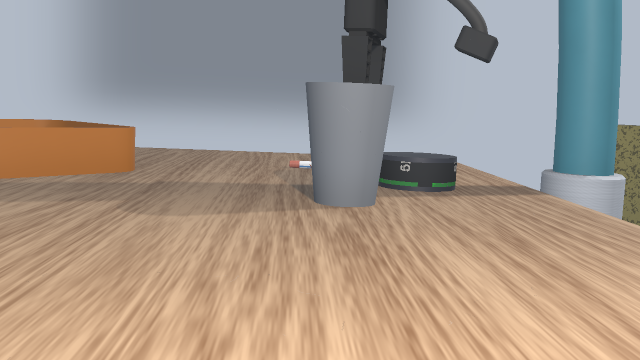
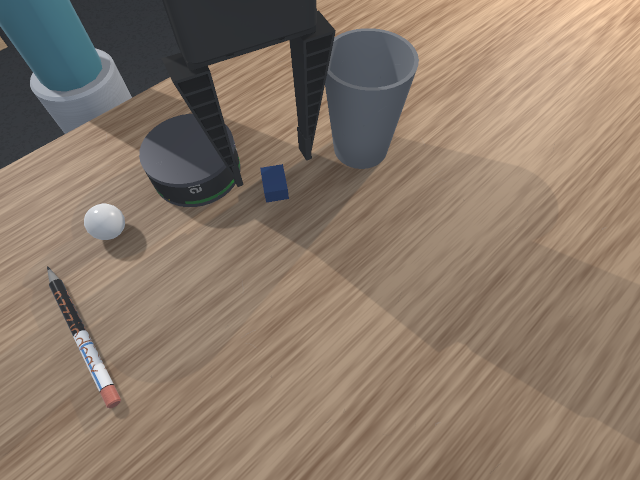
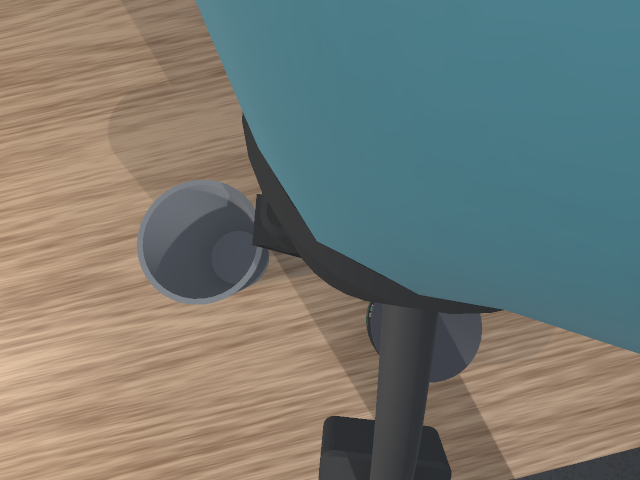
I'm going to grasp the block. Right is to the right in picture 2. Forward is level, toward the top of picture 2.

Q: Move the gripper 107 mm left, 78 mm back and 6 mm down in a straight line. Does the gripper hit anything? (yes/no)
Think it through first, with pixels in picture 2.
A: Path of the gripper's tip: (271, 166) to (136, 246)
Height above the table: 30 mm to 24 mm
Nothing is in the way.
Answer: no
